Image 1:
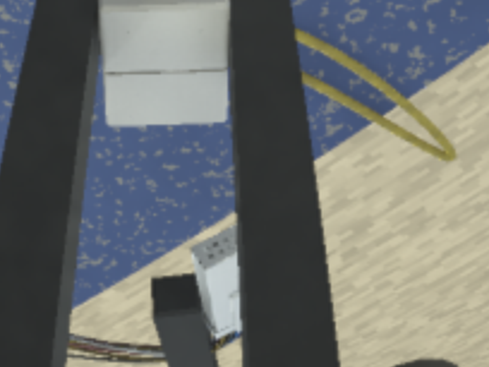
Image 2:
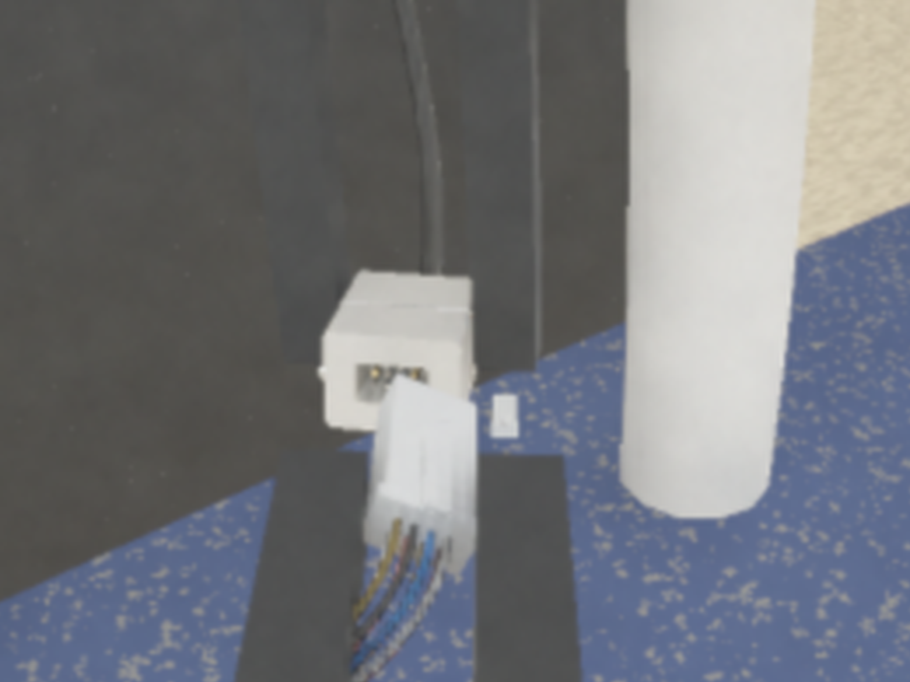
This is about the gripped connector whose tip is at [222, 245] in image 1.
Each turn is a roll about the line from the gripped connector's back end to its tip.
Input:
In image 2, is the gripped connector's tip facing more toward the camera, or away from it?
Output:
away
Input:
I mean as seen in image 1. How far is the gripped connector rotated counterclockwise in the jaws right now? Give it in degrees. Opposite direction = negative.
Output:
+23.9
